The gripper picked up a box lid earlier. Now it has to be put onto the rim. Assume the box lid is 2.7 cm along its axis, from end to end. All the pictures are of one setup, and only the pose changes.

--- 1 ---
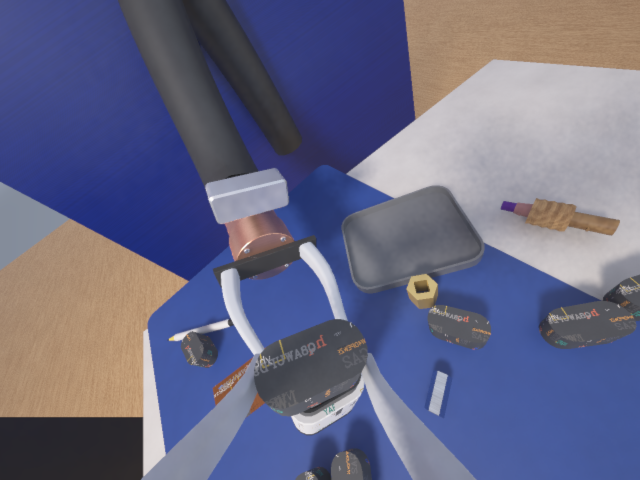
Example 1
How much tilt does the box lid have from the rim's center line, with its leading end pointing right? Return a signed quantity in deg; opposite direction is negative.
1

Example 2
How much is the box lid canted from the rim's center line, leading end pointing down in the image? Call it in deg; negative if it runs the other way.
-3

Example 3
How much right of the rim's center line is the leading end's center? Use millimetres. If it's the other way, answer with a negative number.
-8.0

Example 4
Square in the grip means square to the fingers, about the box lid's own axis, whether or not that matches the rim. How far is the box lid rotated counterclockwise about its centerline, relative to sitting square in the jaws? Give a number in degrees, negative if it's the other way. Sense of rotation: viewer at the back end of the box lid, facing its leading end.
22

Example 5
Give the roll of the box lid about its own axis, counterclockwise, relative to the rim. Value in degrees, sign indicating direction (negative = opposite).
-4
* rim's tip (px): [326, 381]
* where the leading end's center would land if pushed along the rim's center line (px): [313, 388]
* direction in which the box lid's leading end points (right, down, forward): [0.00, 0.66, 0.75]

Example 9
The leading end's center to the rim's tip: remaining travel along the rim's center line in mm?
Can't tell exactly from nearly end-on: roughly 22 to 40 mm. A side view would settle it.

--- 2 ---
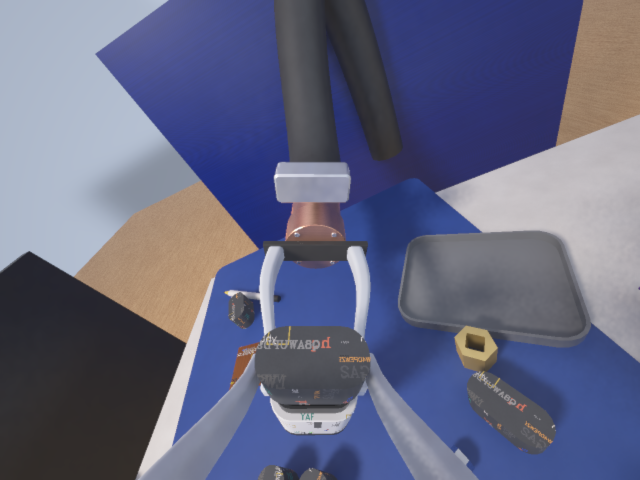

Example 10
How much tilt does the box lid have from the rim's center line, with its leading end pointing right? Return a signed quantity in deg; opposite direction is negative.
0

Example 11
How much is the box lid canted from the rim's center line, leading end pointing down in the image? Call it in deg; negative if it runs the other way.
0

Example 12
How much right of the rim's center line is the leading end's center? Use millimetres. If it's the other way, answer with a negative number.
0.0

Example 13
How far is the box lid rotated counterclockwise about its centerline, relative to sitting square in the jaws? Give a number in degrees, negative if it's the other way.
0

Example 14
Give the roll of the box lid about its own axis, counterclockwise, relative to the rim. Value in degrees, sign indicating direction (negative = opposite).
0
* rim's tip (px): [313, 386]
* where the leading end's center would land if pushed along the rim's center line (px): [313, 386]
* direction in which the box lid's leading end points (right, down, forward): [-0.01, 0.70, 0.71]

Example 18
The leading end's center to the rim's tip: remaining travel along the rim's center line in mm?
Can't tell exactly from nearly end-on: roughly 15 to 32 mm. A side view would settle it.

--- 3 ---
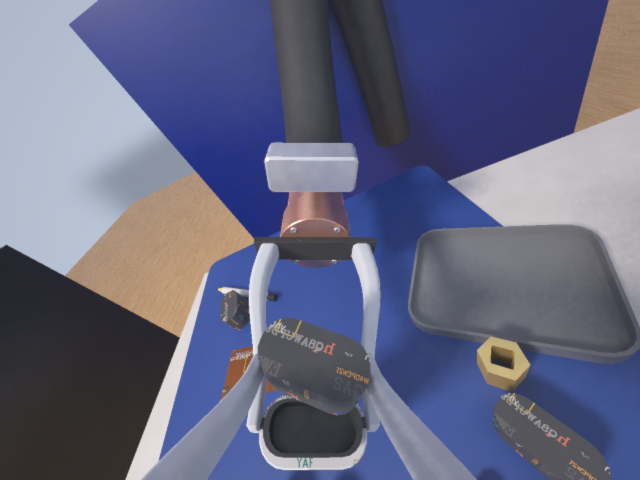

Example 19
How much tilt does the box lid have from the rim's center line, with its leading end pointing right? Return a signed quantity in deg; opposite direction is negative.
0

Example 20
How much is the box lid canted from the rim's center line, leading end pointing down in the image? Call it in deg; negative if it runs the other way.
2

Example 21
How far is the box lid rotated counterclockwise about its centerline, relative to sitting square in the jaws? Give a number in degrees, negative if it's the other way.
-20

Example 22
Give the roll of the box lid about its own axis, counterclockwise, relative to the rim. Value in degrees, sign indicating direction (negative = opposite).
-20
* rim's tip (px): [313, 425]
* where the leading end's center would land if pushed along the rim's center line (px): [313, 374]
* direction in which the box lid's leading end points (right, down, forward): [-0.01, 0.70, 0.71]

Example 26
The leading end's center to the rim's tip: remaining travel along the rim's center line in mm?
Can't tell exactly from nearly end-on: roughly 0 to 9 mm. A side view would settle it.

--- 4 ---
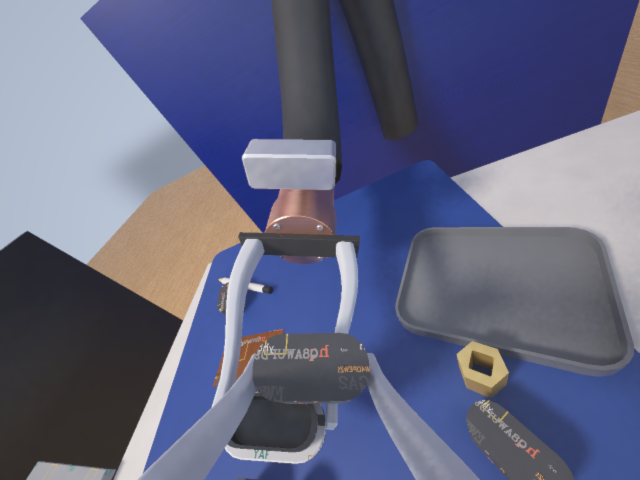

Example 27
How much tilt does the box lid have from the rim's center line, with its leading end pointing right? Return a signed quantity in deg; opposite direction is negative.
2

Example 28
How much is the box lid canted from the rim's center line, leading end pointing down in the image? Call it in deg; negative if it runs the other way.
-5

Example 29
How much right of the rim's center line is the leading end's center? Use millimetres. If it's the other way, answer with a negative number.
20.9

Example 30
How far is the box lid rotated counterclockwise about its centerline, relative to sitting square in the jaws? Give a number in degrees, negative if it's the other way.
0

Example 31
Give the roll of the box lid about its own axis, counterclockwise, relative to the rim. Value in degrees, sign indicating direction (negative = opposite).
3
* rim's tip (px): [269, 420]
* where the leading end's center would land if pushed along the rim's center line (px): [314, 374]
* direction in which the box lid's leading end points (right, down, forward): [0.05, 0.58, 0.81]

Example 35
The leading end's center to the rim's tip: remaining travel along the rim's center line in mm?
Can't tell exactly from nearly end-on: roughly 0 to 10 mm. A side view would settle it.

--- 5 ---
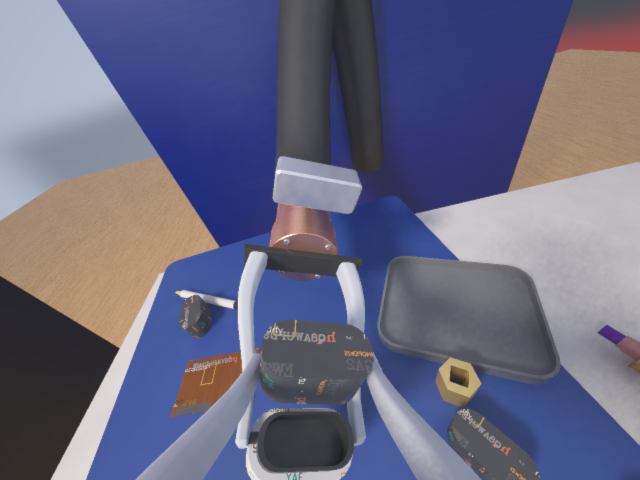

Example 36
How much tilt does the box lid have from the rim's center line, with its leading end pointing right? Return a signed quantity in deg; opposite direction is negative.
3

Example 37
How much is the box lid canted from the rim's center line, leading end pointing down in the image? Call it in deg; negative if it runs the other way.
7

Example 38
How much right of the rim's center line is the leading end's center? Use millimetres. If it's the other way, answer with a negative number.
-1.3

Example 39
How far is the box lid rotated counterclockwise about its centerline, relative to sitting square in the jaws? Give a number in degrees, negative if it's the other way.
1

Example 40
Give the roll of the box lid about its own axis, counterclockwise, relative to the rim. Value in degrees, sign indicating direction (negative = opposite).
-2
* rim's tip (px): [307, 439]
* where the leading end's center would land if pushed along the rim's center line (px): [306, 380]
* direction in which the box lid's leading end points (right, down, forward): [-0.17, 0.78, 0.60]

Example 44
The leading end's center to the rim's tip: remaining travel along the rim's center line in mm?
Can't tell exactly from nearly end-on: roughly 3 to 18 mm. A side view would settle it.

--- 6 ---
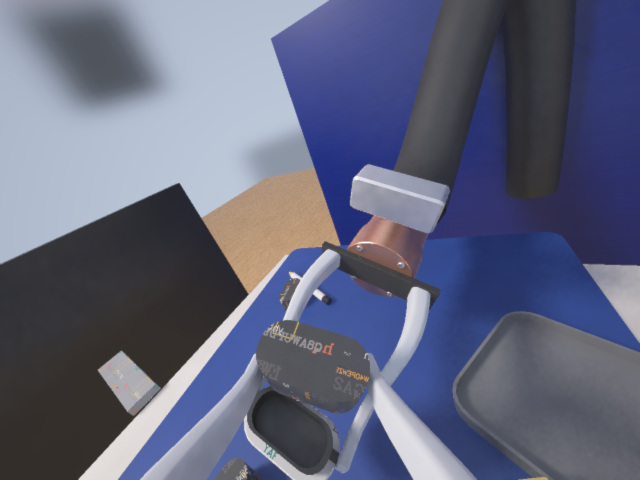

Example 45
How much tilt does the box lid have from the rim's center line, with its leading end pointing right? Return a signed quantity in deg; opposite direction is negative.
1

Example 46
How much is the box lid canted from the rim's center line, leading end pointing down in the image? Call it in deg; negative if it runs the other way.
-1

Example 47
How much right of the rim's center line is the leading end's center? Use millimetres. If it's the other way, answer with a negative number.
11.7

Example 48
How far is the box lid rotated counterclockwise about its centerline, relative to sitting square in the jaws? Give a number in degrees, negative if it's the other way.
-17

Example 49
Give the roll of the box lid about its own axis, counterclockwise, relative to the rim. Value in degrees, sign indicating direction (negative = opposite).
13
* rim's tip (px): [288, 426]
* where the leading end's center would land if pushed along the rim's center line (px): [313, 380]
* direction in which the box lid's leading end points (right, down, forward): [0.01, 0.69, 0.73]

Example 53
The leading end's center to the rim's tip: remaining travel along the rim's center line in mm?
Can't tell exactly from nearly end-on: roughly 3 to 19 mm. A side view would settle it.

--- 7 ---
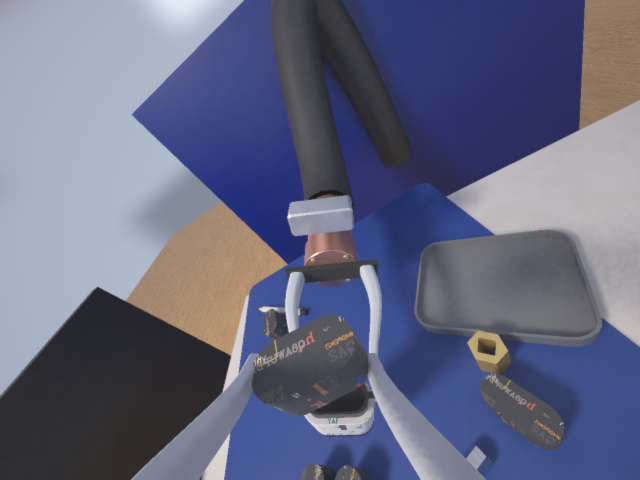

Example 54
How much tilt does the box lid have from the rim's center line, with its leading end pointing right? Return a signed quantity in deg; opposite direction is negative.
13

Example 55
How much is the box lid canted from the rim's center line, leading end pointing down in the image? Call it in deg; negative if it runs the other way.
1

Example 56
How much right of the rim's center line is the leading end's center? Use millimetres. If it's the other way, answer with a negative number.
-0.4

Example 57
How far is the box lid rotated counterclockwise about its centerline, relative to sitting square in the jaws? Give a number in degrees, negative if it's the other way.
18

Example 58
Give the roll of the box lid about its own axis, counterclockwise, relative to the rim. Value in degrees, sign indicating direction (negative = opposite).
18
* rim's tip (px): [335, 395]
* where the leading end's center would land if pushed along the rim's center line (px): [335, 402]
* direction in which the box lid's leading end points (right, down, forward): [0.37, 0.67, 0.65]

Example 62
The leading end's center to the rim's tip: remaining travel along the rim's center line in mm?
Can't tell exactly from nearly end-on: roughly 51 to 72 mm. A side view would settle it.

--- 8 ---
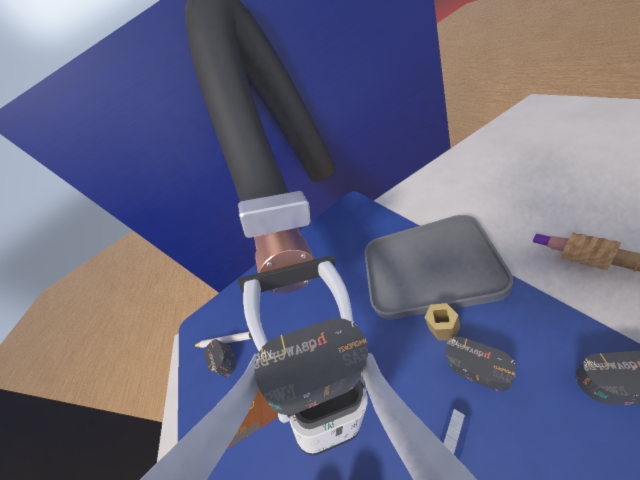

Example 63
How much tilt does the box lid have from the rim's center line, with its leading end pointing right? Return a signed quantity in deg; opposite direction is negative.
-2

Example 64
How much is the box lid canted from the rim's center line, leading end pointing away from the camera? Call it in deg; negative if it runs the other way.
5

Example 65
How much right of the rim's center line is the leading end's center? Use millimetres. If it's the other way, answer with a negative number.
-7.5

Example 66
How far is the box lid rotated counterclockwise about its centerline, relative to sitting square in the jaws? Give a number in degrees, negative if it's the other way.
19

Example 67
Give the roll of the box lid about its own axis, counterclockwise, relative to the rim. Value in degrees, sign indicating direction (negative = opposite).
1
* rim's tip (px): [328, 395]
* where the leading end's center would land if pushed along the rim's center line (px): [316, 400]
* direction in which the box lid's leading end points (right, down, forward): [-0.01, 0.70, 0.71]
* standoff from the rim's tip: 39.0 mm
